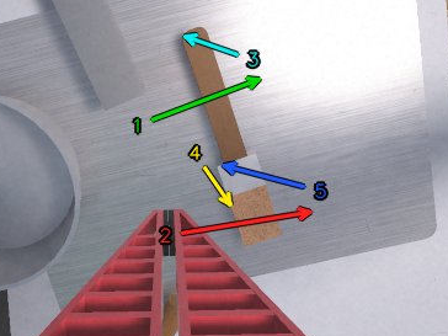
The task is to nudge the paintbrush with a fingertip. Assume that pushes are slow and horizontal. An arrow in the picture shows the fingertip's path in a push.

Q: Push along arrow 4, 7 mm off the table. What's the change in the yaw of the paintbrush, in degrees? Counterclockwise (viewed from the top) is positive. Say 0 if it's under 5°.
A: 0
